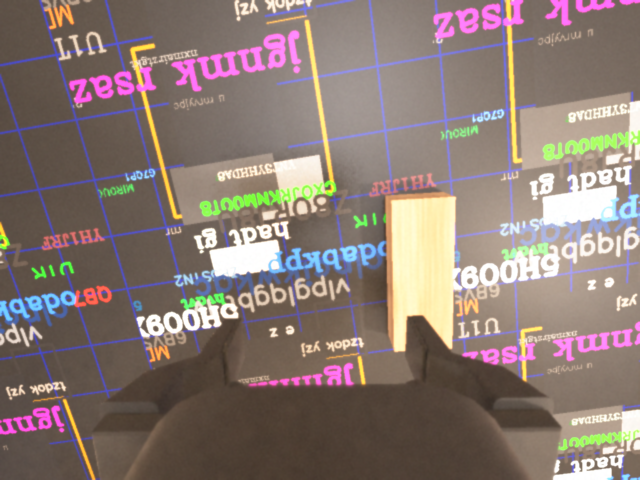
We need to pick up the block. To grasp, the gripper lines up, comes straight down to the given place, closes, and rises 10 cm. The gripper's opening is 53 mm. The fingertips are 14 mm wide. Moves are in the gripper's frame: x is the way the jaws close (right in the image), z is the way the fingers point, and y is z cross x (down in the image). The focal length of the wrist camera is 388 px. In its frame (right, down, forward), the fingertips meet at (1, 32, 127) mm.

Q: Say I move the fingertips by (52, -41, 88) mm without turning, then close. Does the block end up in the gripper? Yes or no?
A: No

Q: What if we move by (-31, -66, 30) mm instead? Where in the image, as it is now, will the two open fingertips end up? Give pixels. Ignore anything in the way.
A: (163, 132) and (309, 130)

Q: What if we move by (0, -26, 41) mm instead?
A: (258, 232) and (387, 230)
